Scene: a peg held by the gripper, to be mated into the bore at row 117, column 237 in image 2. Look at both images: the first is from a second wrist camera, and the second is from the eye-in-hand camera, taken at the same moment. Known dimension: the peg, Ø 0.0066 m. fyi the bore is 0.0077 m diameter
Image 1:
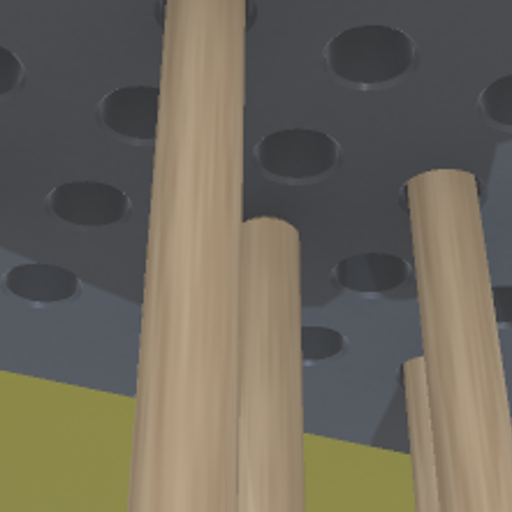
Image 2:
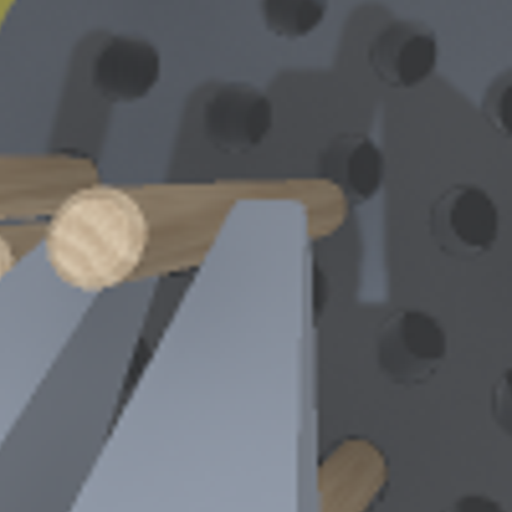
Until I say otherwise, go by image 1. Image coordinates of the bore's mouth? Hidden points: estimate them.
[371, 276]

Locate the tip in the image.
[265, 231]

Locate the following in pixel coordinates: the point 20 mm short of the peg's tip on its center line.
[264, 437]

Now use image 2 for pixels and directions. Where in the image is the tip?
[319, 207]

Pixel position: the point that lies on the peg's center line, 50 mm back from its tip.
[187, 225]

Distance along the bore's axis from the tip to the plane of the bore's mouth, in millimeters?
1.5 mm

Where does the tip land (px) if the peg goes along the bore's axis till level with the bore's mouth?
[322, 207]

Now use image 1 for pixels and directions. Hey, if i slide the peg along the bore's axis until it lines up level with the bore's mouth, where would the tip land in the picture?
[265, 217]

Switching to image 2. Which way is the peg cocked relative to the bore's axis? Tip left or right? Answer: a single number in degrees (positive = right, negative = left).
0

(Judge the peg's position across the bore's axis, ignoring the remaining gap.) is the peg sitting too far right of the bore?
yes

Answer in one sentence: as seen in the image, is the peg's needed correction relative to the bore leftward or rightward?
Its needed correction is leftward.

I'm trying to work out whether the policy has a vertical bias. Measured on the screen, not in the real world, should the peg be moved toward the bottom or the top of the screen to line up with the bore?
Top

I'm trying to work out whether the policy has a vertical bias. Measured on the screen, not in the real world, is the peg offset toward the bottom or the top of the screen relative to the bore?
Bottom
